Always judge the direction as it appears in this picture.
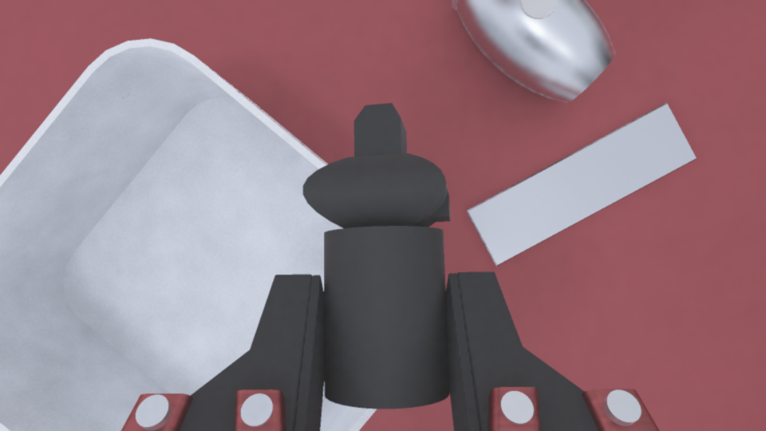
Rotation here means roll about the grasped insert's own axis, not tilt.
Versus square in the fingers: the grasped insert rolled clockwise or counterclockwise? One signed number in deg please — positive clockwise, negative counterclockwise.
-10
